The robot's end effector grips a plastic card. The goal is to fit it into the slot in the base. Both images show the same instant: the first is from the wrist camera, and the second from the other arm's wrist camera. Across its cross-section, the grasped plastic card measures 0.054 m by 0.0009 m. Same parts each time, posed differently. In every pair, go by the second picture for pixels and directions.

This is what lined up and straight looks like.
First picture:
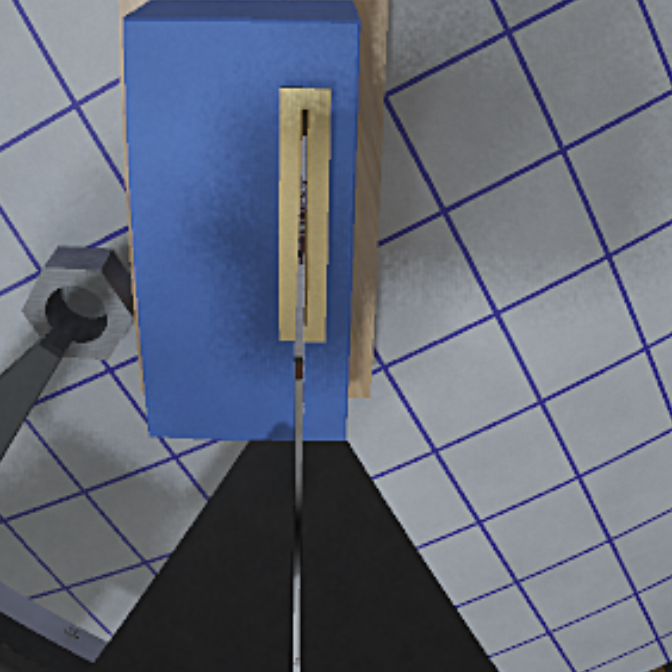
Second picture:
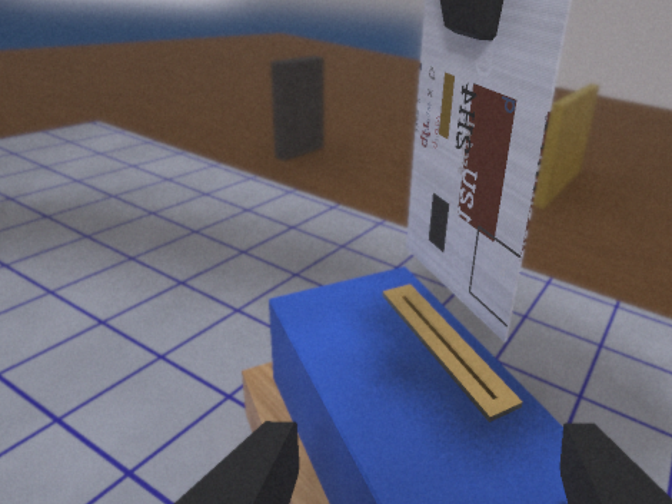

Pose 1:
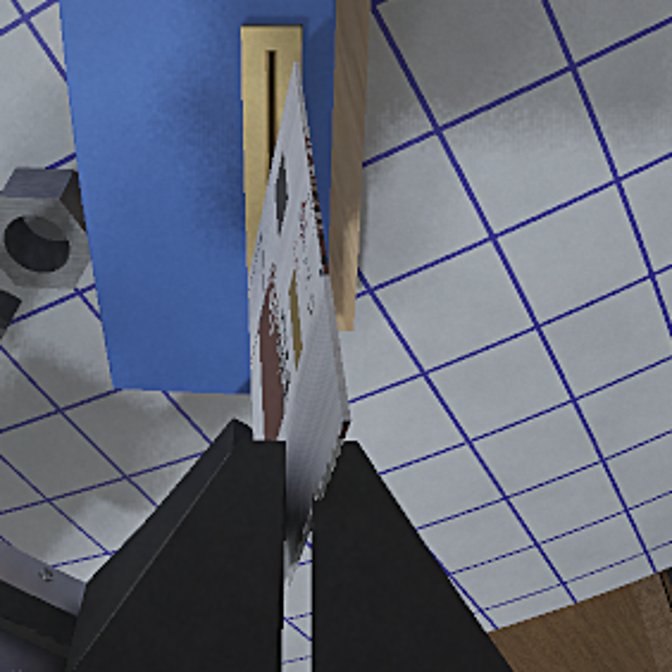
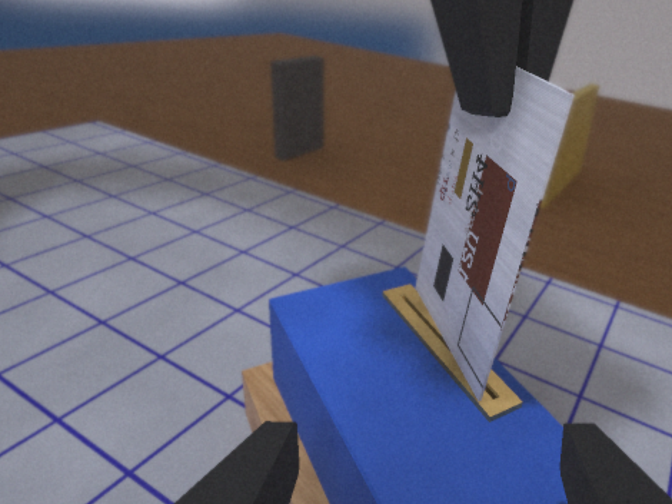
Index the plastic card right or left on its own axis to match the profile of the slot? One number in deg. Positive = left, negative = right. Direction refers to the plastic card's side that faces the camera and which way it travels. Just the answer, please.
-11
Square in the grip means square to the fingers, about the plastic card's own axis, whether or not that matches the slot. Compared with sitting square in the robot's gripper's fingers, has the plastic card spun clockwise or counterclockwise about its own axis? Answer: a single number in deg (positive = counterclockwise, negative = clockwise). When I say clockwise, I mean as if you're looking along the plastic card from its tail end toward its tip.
-11
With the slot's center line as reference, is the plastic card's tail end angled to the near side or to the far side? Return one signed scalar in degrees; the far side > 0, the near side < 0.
0
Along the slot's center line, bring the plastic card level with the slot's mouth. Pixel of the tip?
(443, 340)

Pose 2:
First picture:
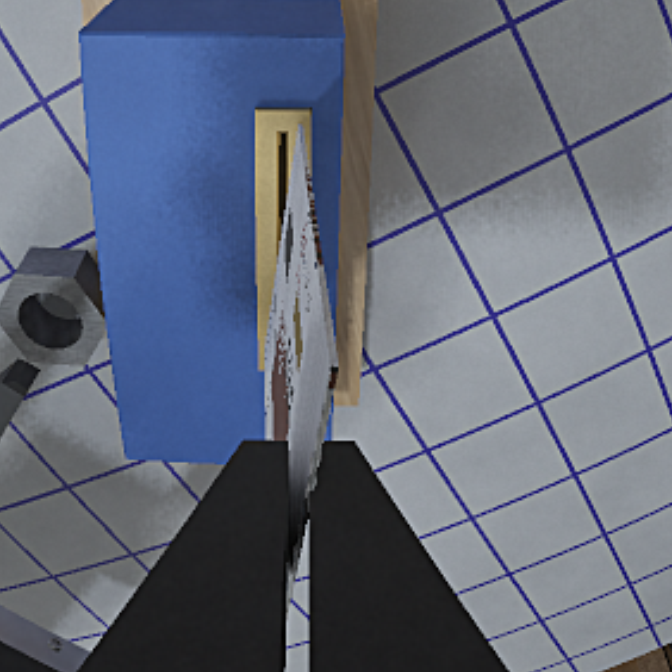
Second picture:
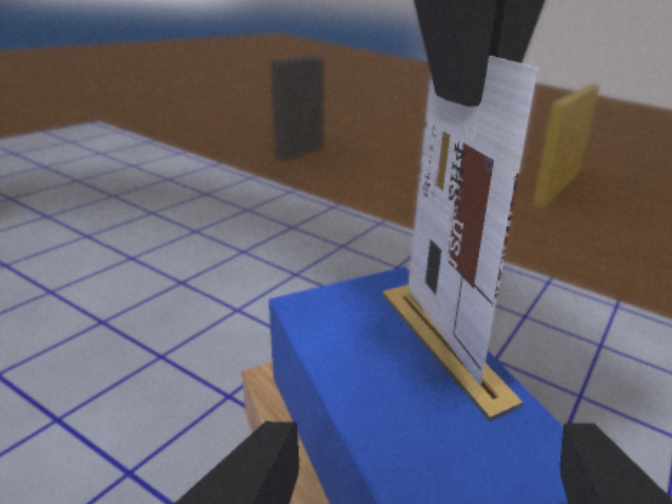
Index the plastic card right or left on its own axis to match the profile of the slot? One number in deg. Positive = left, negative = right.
-8
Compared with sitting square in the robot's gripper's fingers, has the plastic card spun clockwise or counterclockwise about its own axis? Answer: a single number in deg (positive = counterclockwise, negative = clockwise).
-8
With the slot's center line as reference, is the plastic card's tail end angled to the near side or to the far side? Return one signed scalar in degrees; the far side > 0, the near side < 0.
4
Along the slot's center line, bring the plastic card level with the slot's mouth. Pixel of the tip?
(439, 334)

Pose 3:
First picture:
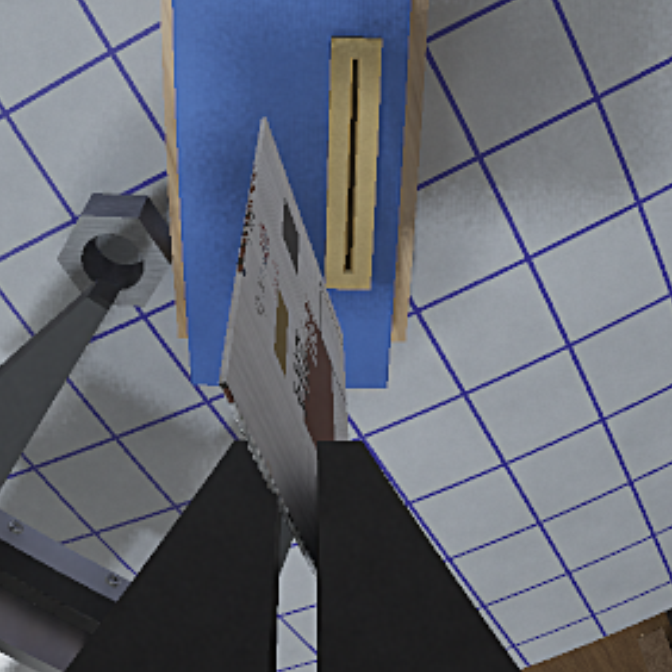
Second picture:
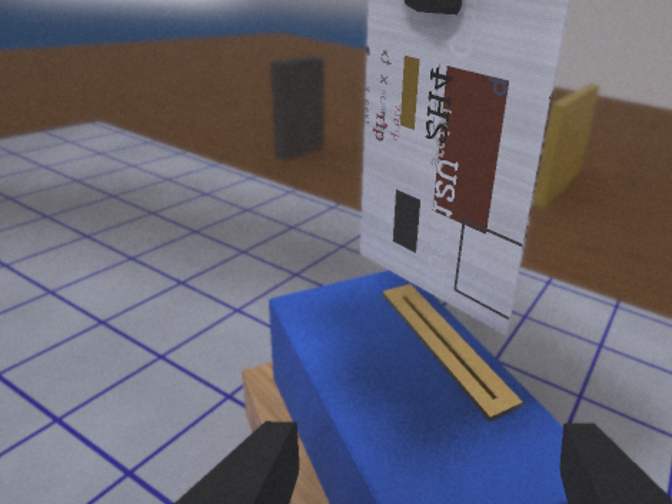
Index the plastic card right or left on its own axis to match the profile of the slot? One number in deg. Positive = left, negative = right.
18
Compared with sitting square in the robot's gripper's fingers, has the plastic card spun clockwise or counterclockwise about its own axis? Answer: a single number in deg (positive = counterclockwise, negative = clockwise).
18
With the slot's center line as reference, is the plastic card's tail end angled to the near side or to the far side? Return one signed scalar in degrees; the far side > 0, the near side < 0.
0
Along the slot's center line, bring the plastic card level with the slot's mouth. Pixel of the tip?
(420, 357)

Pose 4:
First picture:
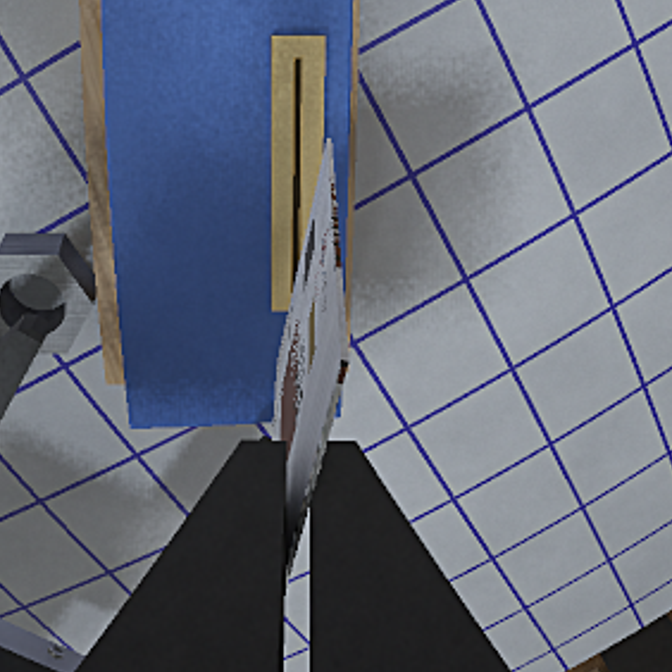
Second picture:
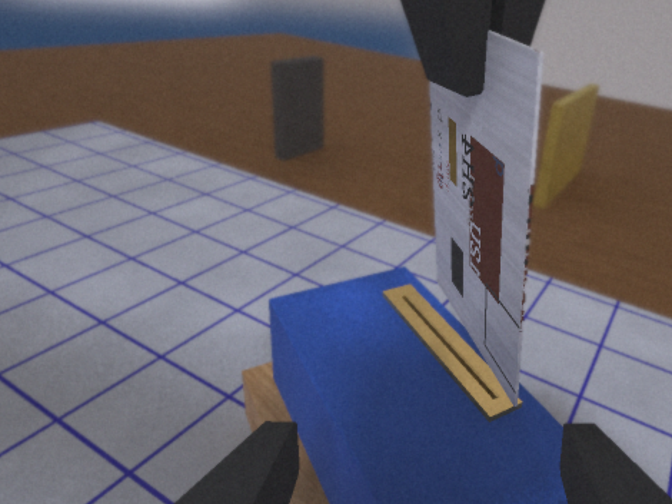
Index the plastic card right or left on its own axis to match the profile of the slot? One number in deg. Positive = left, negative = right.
-11
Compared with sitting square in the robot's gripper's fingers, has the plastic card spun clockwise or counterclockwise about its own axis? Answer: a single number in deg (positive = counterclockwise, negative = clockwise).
-11
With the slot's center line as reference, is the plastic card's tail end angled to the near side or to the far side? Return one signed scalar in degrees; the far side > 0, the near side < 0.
-6
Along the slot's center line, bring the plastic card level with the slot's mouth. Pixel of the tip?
(466, 366)
